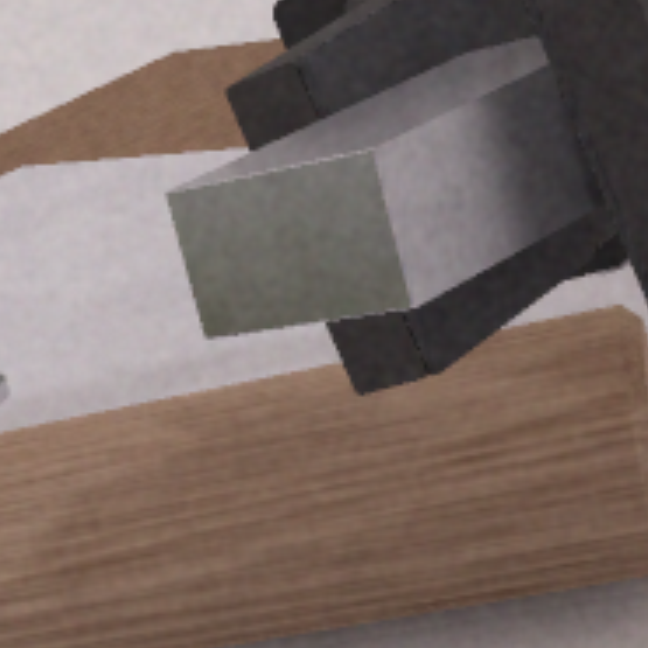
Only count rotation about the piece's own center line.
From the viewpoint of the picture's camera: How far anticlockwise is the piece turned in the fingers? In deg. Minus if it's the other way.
-7

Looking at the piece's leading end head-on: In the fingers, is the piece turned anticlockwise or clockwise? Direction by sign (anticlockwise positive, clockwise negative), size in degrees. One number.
-7

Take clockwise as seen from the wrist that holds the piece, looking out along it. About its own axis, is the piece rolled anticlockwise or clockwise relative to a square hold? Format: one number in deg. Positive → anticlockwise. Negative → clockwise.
7

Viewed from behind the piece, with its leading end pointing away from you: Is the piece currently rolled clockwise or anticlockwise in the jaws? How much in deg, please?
anticlockwise, 7 degrees
